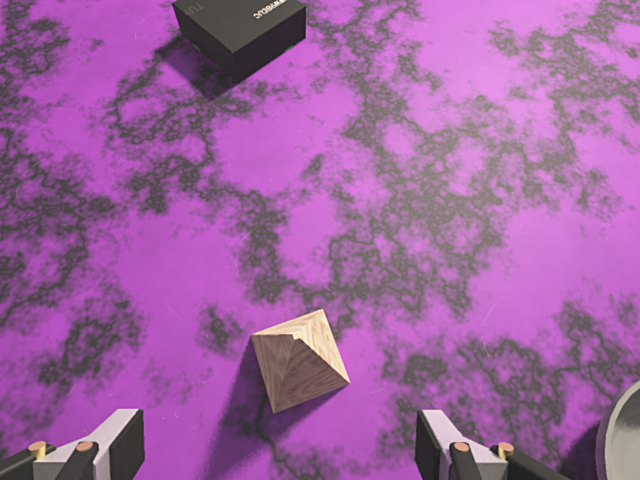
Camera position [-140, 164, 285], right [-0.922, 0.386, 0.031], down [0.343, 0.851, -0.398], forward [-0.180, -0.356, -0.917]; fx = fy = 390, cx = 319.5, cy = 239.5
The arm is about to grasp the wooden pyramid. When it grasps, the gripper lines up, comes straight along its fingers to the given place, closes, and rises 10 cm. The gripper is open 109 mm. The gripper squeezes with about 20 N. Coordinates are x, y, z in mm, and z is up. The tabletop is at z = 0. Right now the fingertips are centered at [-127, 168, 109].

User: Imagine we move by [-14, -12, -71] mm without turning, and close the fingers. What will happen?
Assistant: It slips out as the fingers close.

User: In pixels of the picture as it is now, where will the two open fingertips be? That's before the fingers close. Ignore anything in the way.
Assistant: [209, 395] and [394, 396]

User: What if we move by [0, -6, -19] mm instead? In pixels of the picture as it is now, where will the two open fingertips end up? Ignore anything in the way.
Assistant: [157, 418] and [398, 419]

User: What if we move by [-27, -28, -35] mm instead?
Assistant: [210, 351] and [418, 353]

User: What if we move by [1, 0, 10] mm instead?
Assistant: [133, 436] and [420, 437]

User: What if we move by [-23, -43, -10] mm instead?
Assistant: [180, 318] and [409, 321]
